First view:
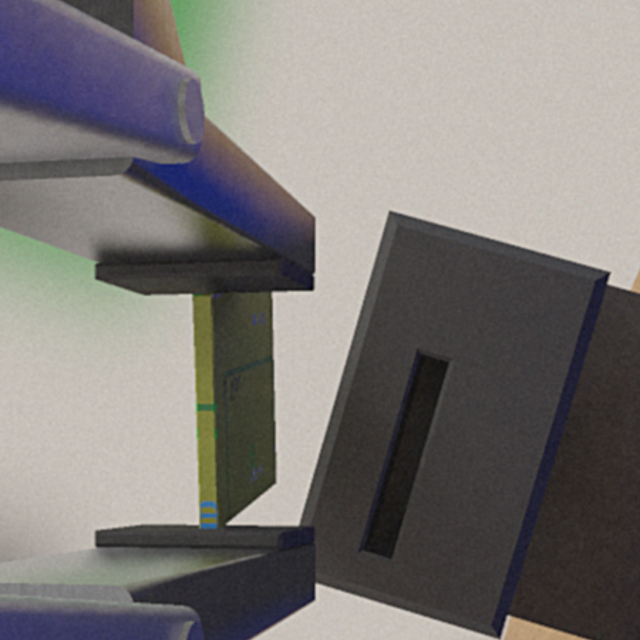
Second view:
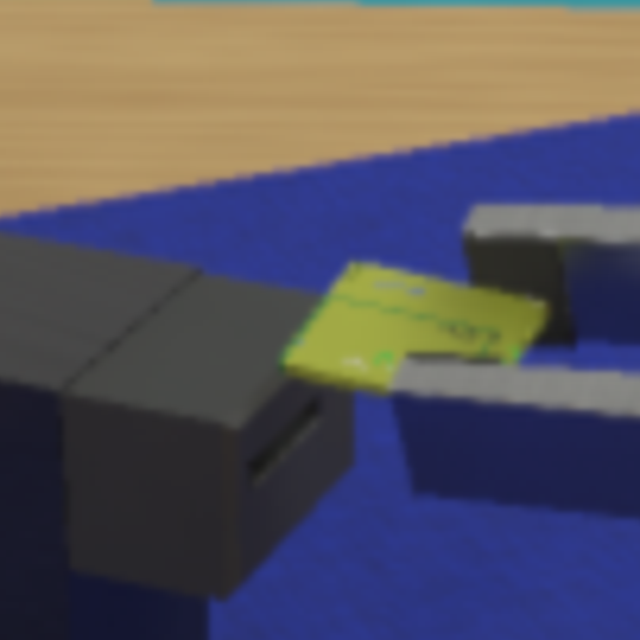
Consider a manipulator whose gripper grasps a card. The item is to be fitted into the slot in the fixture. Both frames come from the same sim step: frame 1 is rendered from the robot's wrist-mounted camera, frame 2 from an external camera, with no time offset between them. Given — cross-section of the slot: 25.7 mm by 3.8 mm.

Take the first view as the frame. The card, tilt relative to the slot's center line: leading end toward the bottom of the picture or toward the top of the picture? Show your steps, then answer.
Leading end at (266, 386)
30 mm back along its center line: (210, 411)
If it were straight, that would be at (217, 386)
The difference has a component of 25.4 px toward the bottom of the picture
At about 9.76 px/mm, that's 25.4 / 9.76 = 2.6 mm
Its rear end leans asin(2.6 / 30) = 5° that way, so its leading end points toward the top of the picture
=> up
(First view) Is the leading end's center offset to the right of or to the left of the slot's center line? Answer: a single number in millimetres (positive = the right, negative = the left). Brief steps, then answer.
Leading end at (266, 386), slot at (405, 457)
Gap along the axis ≈ 3.3 mm
Pushed straight in, it lands at (271, 386)
Its miss has a component of 134.6 px to the left
Scale that way ≈ 7.94 px/mm
Offset = 134.6 / 7.94 = 17.0 mm
=> -17.0
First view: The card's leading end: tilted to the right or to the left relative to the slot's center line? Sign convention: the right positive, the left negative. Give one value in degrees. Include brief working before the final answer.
Leading end at (266, 386)
30 mm back along its center line: (210, 411)
If it were straight, that would be at (217, 386)
The difference has a component of 7.6 px to the left
At about 9.59 px/mm, that's 7.6 / 9.59 = 0.8 mm
Its rear end leans asin(0.8 / 30) = 2° that way, so its leading end points to the right
=> 2
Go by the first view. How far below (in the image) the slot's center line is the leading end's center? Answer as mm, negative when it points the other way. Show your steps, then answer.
Leading end at (266, 386), slot at (405, 457)
Gap along the axis ≈ 3.3 mm
Pushed straight in, it lands at (271, 386)
Its miss has a component of 70.4 px toward the top of the picture
Scale that way ≈ 8.0 px/mm
Offset = 70.4 / 8.0 = 8.8 mm
=> -8.8
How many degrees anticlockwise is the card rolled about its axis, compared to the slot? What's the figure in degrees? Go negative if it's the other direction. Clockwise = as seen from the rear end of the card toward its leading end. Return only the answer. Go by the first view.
16
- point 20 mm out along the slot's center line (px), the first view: (392, 466)
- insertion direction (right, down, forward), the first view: [0.12, -0.05, 0.99]
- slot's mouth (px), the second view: (285, 440)
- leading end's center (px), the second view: (316, 316)
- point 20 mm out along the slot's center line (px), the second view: (412, 464)
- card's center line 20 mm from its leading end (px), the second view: (439, 343)
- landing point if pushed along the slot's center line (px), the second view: (294, 312)
